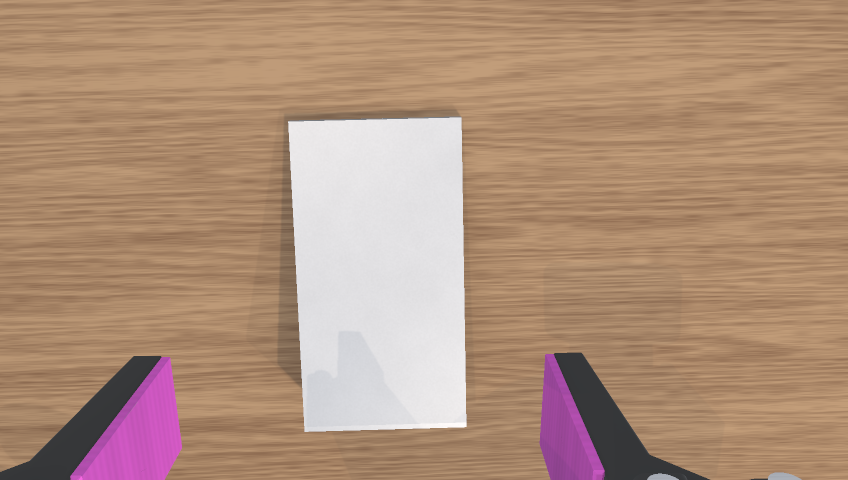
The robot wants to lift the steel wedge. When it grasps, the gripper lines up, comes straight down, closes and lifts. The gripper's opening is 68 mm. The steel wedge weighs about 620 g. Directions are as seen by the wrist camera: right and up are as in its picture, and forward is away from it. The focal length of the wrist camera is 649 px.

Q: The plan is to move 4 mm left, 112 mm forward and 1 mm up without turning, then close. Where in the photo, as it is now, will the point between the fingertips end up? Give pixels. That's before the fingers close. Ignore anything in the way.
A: [379, 320]

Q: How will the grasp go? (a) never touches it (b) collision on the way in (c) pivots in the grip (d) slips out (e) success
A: e

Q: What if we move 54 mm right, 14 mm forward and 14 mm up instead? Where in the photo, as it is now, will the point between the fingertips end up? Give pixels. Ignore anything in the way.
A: [624, 316]

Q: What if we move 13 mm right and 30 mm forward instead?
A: [428, 369]

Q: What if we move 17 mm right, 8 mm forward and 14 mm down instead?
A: [448, 459]

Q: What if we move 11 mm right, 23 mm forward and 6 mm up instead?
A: [419, 346]

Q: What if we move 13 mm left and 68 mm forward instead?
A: [338, 342]

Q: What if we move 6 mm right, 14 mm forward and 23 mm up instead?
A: [393, 272]

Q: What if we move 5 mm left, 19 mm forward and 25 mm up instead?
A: [345, 263]
